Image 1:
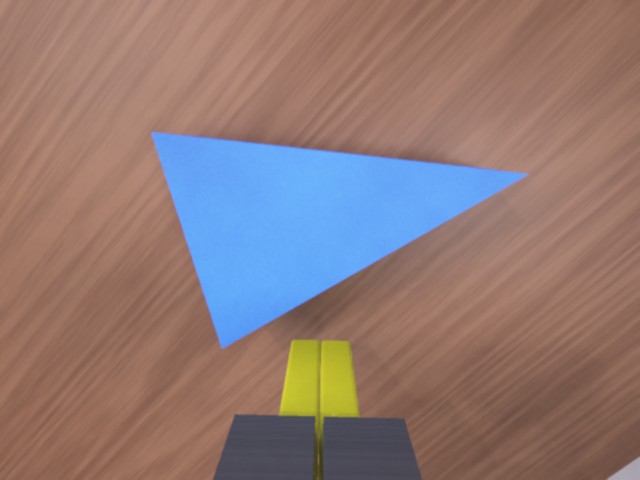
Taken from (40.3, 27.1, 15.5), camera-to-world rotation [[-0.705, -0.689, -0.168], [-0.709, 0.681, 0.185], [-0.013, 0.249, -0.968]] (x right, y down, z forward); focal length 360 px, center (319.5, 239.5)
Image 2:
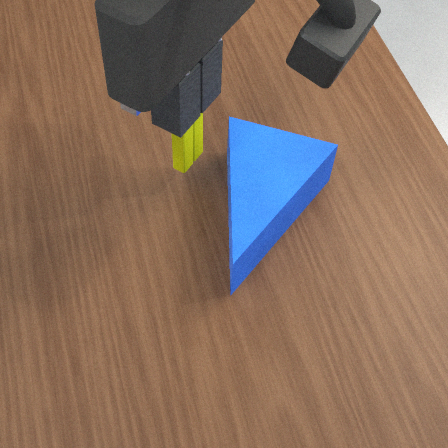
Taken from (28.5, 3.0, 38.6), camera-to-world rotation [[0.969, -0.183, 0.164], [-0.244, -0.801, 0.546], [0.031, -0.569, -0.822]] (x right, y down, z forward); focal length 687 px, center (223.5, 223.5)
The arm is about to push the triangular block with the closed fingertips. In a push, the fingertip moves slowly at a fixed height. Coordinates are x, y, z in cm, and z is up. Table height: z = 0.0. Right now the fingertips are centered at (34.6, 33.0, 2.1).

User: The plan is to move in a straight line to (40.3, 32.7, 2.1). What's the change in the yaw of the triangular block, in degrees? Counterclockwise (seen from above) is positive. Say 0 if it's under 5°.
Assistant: -34

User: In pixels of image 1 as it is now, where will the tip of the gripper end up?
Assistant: (222, 251)

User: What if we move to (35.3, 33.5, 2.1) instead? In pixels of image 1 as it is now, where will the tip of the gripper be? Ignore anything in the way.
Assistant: (300, 346)

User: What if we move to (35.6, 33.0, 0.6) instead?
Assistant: (305, 317)

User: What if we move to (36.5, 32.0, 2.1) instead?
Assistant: (306, 304)

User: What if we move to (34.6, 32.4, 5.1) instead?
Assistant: (331, 388)
